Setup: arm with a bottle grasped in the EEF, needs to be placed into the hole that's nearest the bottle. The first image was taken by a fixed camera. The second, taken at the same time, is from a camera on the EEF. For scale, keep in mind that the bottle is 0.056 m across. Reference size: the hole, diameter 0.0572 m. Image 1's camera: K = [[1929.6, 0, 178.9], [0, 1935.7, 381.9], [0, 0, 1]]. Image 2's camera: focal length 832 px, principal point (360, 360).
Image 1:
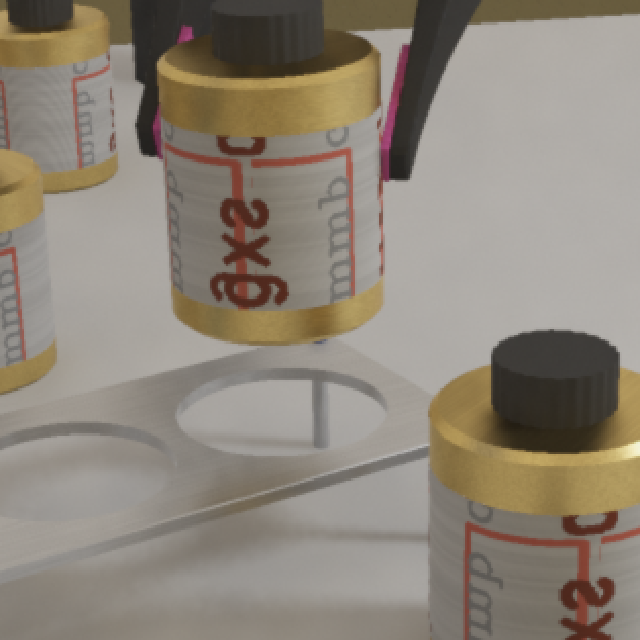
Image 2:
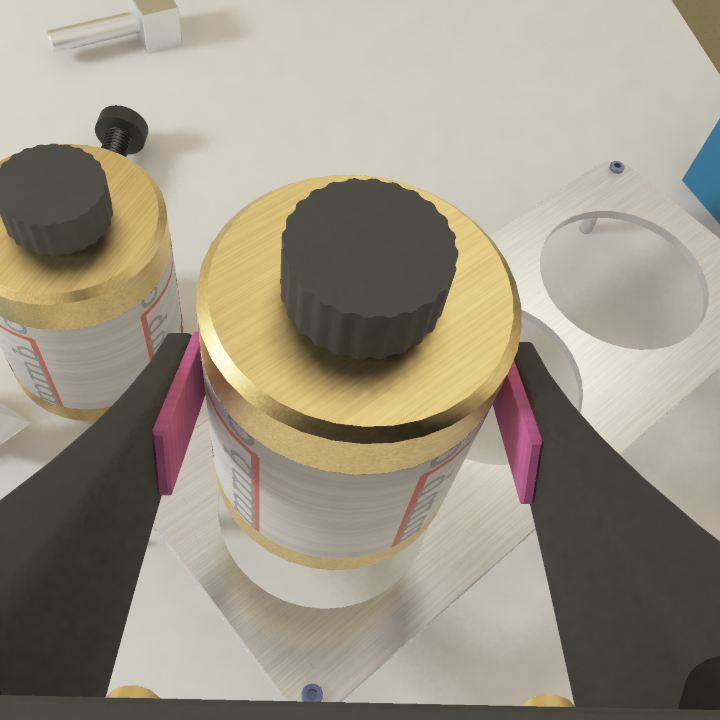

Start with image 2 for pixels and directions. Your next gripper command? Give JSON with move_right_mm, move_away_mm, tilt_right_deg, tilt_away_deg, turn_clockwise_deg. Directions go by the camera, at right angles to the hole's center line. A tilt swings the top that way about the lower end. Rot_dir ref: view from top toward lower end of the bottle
{"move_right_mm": 0.0, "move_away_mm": 0.4, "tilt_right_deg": 0, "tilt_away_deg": 0, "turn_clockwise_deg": 0}
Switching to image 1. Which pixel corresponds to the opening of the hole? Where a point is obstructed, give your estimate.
(281, 409)
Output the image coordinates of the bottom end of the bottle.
(278, 307)
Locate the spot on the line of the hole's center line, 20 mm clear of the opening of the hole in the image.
(279, 341)
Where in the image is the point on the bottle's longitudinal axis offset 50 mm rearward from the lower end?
(271, 124)
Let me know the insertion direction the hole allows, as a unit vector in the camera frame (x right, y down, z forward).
[0.06, 0.91, 0.40]
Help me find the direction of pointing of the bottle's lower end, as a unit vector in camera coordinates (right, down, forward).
[0.06, 0.91, 0.40]
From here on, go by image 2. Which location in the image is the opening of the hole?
(324, 501)
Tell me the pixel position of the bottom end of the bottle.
(332, 457)
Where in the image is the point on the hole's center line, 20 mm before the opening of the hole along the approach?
(330, 471)
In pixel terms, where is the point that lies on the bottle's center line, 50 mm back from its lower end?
(352, 347)
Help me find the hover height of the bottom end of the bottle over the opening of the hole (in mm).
29 mm
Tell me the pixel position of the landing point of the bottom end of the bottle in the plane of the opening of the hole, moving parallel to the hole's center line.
(324, 503)
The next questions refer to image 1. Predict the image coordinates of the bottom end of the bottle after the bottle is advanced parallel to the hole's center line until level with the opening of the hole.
(282, 409)
